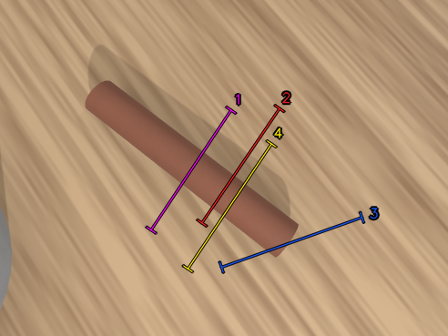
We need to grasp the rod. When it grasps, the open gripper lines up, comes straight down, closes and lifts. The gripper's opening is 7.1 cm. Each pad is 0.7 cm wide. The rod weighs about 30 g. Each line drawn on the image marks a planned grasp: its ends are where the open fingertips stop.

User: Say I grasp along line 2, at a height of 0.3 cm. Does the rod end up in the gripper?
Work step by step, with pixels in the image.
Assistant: Open fingertips: [201, 222] and [279, 108]
Way in: clear.
The fingers overlap it by 1.6 cm from their tips.
Width at the pads: 1.9 cm
Once gripped, the pads press on it about 5° from head-on.
Weight: about 30 g
Center of mass: [188, 164], 2.1 cm horizontally from the middle of where it's gripped
The pads can hold that.
Answer: Yes.
